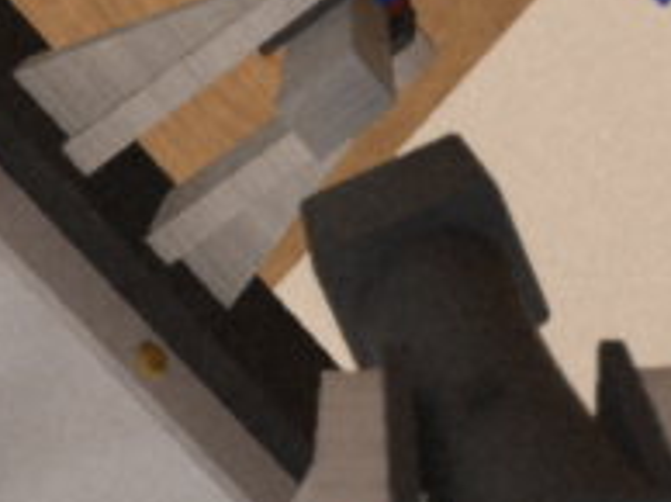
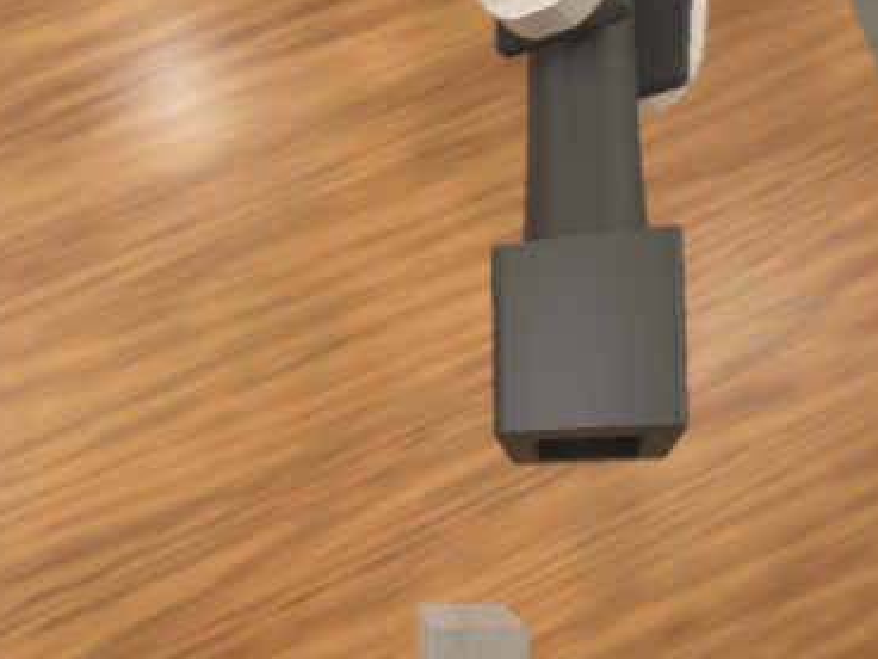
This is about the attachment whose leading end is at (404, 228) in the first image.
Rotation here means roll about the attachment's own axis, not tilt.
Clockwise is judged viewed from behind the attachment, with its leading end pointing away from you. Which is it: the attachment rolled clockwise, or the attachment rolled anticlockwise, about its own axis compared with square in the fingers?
Anticlockwise

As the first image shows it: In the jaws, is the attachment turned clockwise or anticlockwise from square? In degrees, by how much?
Anticlockwise, 22.4 deg

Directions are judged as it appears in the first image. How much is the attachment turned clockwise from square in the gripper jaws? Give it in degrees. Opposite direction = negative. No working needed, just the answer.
-22.4
